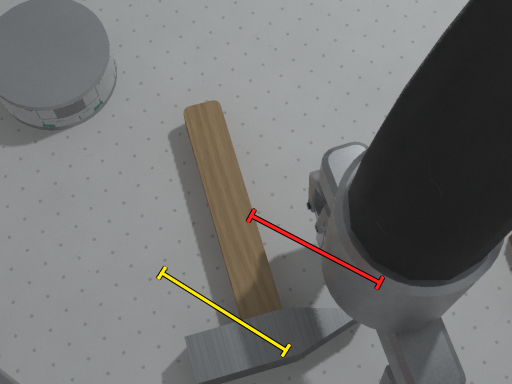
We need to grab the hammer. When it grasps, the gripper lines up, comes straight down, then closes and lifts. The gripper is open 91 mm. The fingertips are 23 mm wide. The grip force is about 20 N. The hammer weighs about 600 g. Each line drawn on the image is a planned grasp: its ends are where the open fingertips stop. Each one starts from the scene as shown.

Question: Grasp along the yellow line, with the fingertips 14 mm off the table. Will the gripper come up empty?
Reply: Yes

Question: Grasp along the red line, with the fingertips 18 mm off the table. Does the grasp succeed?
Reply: No
